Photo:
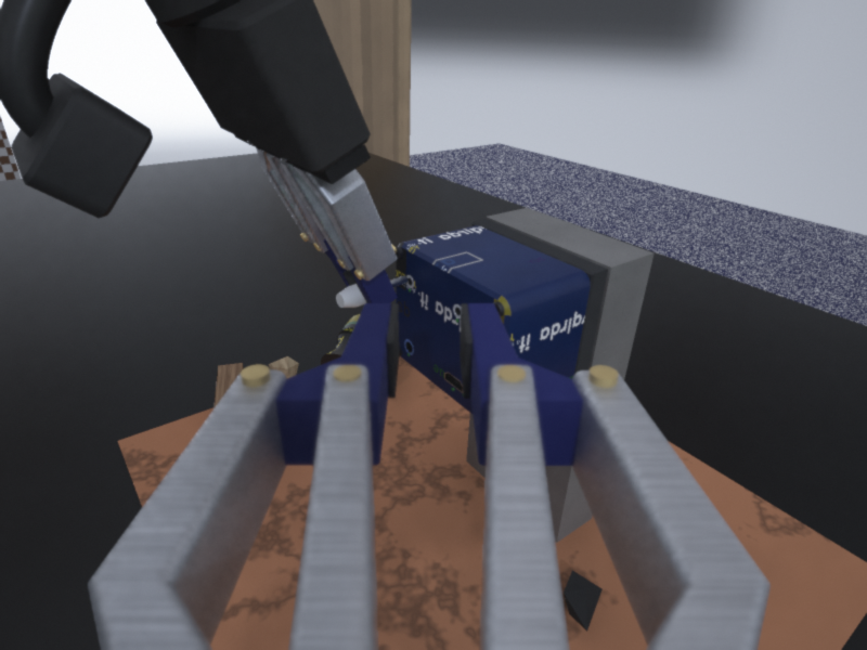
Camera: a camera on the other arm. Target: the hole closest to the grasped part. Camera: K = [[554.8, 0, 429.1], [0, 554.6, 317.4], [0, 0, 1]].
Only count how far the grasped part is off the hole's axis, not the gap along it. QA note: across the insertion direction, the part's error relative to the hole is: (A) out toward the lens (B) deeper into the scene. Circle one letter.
A
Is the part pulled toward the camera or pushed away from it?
pulled
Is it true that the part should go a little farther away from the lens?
Yes
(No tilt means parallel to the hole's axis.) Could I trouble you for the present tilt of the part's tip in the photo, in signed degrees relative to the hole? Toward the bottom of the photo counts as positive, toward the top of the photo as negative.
-3°
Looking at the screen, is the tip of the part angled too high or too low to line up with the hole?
Too high
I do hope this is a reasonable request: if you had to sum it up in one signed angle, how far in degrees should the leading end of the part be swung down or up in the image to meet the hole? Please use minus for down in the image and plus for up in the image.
-3°
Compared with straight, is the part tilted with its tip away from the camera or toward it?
It's tilted with its tip away from the camera.
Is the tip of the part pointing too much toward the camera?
No
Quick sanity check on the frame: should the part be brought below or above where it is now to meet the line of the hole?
Below
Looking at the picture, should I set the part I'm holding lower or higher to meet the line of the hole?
lower
